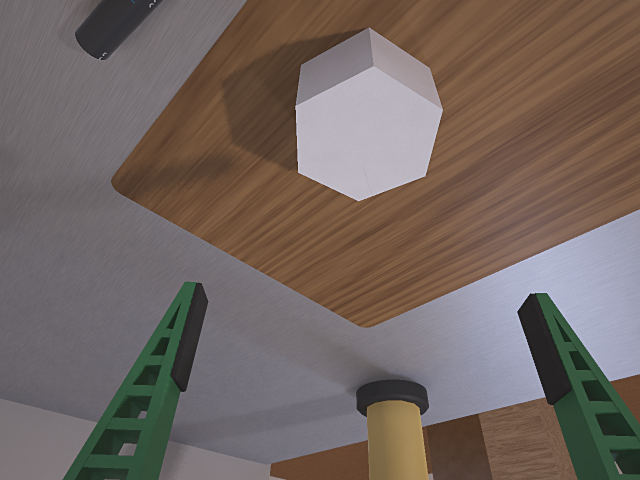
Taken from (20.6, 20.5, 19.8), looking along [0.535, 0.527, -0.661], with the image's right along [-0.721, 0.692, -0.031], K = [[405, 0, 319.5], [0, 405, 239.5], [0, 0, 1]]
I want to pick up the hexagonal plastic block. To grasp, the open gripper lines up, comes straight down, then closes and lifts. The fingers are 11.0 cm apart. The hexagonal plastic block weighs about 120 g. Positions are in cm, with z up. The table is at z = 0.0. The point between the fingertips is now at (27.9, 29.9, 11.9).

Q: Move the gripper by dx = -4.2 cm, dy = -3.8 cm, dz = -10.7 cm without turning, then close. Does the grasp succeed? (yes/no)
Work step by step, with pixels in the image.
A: Open fingertips: (241, 2) and (505, 8)
Their height above the table: 1.2 cm
Way in: clear.
Between the pads: nothing. They close 0.7 cm to the side of it.
Answer: no
